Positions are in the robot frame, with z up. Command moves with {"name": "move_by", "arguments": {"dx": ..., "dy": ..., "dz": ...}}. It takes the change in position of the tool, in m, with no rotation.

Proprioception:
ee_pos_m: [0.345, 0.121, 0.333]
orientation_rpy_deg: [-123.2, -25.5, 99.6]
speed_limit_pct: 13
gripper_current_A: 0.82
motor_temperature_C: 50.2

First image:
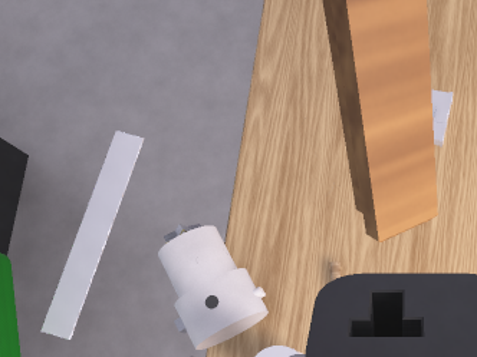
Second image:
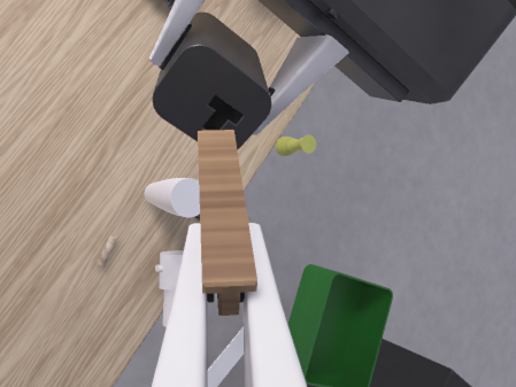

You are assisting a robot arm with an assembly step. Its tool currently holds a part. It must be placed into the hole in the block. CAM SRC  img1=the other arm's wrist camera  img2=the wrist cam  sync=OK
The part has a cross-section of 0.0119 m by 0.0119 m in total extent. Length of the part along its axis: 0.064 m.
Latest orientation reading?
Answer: [-123.2, -25.5, 99.6]
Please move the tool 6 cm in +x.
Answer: {"name": "move_by", "arguments": {"dx": 0.060, "dy": 0.000, "dz": 0.000}}
